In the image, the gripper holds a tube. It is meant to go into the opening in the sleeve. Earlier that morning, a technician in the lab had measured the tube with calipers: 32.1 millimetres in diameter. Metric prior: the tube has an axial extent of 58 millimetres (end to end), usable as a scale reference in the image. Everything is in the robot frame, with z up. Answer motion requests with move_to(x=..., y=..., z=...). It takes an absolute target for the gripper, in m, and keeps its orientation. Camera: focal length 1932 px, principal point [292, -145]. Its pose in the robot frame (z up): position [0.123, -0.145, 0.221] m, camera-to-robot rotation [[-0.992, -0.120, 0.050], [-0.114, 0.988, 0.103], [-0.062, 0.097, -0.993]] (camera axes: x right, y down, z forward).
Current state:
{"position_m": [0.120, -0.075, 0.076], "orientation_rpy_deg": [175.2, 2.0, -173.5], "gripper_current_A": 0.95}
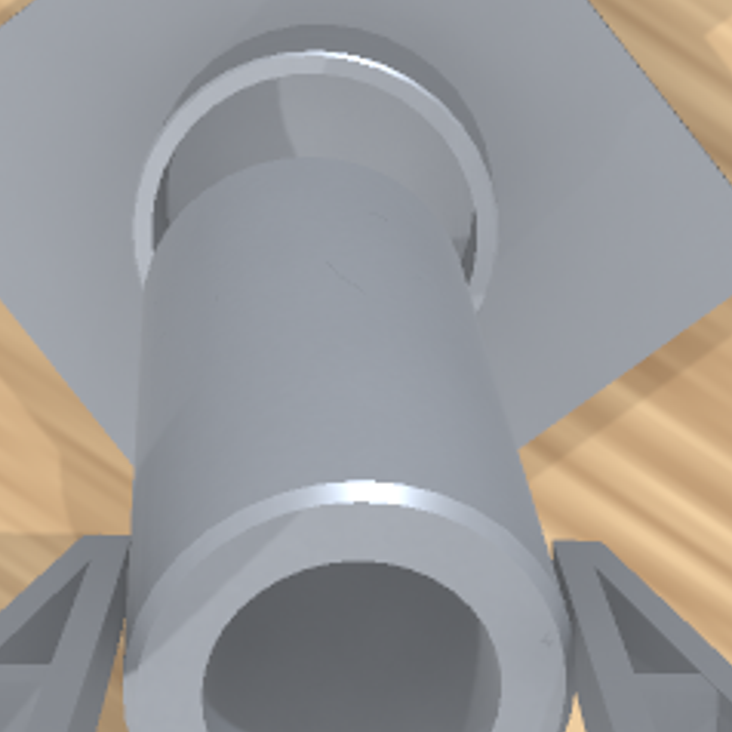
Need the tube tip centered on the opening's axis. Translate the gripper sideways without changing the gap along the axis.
move_to(x=0.120, y=-0.078, z=0.076)
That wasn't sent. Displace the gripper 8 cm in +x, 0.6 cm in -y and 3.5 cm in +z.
move_to(x=0.200, y=-0.081, z=0.111)
